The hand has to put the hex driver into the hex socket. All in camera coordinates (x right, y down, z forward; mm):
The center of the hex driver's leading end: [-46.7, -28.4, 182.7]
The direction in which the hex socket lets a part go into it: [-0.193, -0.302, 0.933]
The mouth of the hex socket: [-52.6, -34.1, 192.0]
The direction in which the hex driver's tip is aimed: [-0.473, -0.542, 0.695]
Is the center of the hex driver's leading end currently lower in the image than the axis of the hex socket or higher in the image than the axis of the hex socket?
Lower
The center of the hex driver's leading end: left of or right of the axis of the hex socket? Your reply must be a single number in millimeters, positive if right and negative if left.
4
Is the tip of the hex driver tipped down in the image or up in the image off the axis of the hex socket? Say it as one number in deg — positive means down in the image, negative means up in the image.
-18
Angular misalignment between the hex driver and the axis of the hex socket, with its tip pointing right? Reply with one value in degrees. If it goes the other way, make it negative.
-18
